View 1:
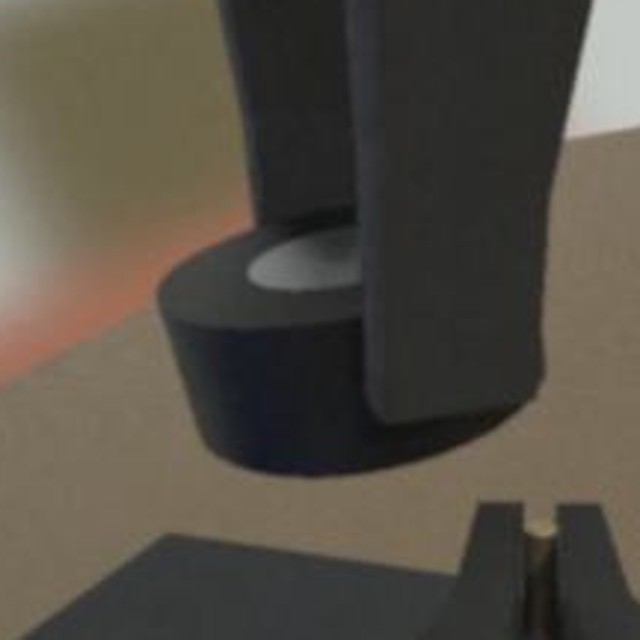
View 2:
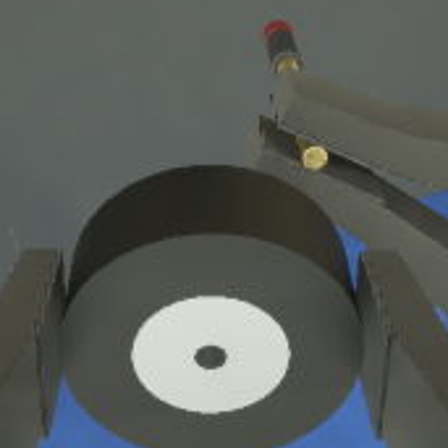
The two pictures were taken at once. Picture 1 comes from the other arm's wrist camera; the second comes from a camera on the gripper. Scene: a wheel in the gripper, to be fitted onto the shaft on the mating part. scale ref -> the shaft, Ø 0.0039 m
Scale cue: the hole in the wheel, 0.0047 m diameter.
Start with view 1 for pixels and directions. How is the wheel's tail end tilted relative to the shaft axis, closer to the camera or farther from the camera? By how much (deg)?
3° closer

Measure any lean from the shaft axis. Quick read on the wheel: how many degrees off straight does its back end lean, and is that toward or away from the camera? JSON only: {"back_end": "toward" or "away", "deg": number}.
{"back_end": "toward", "deg": 3}

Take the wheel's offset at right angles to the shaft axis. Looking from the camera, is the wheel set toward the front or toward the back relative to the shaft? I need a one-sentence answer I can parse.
It is set toward the back.

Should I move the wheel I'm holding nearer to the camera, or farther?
I should move it nearer.
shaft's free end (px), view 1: (540, 526)
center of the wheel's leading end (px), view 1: (374, 393)
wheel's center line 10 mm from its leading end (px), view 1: (357, 316)
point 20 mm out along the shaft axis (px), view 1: (544, 367)
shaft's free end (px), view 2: (315, 159)
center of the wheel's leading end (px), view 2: (209, 278)
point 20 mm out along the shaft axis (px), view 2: (331, 212)
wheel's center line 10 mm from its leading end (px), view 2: (210, 321)
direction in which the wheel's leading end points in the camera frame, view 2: [0.01, -0.57, 0.82]
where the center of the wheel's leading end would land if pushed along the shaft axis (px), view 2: (207, 240)
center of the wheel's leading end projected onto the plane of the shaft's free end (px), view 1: (379, 489)
